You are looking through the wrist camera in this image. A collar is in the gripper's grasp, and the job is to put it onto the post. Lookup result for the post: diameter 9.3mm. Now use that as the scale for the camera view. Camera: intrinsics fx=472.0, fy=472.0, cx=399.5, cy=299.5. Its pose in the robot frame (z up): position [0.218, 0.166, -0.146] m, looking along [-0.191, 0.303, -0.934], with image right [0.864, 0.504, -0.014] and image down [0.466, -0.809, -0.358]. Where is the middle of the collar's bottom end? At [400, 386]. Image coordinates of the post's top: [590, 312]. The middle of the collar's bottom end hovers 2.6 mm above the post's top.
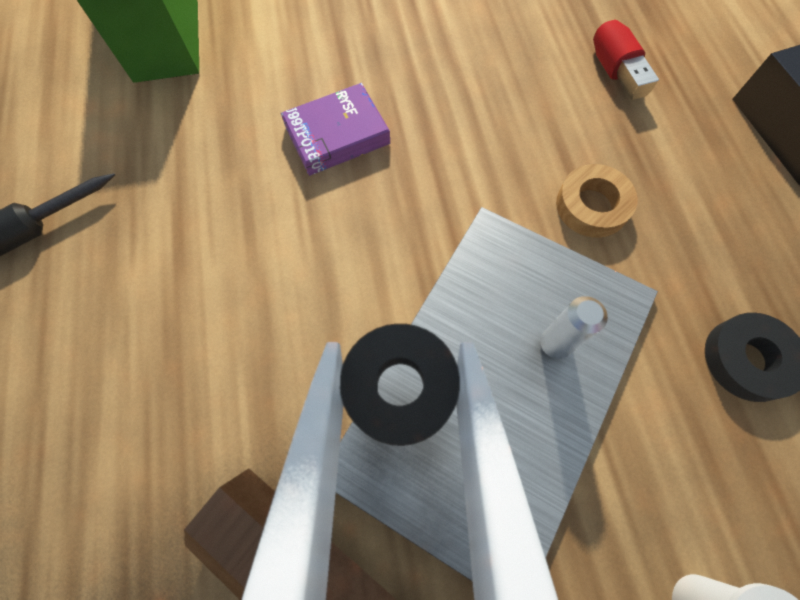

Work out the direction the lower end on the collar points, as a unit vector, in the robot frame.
[0.00, 0.02, -1.00]
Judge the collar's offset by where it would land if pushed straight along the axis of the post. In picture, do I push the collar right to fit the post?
Yes
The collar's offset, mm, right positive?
-44.1 mm
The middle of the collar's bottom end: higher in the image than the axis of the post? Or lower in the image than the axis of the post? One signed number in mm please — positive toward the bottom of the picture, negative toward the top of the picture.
+17.7
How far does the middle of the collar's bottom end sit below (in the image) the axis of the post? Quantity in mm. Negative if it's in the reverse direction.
+17.7
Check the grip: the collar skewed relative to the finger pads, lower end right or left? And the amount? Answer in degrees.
right, 1 degree
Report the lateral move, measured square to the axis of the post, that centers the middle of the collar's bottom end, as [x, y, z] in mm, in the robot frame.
[29.2, 37.5, 0.0]
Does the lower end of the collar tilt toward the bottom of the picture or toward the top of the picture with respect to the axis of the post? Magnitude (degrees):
up, 1 degree
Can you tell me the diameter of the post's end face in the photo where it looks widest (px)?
27 px
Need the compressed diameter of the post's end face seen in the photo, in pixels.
23 px
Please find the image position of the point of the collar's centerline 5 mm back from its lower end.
[399, 382]
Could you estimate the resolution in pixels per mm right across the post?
4.3
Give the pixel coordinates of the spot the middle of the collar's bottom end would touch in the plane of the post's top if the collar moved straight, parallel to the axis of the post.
[400, 389]
